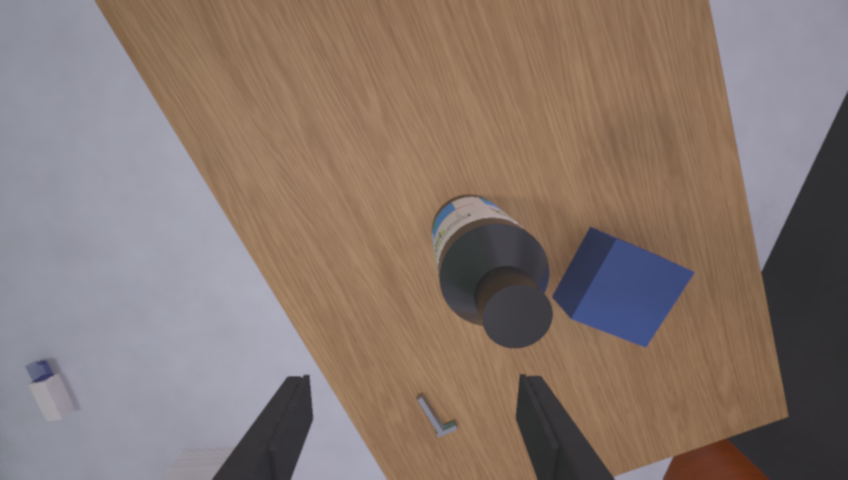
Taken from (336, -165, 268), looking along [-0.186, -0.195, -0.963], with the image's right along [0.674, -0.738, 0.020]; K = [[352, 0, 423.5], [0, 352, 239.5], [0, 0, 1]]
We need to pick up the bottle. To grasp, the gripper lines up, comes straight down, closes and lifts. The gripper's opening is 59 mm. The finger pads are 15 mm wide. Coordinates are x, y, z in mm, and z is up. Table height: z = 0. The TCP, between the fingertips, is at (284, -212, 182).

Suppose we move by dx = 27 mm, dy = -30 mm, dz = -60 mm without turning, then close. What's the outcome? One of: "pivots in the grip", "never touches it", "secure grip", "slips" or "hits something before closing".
secure grip

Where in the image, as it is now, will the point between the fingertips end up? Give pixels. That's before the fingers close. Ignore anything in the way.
(504, 303)
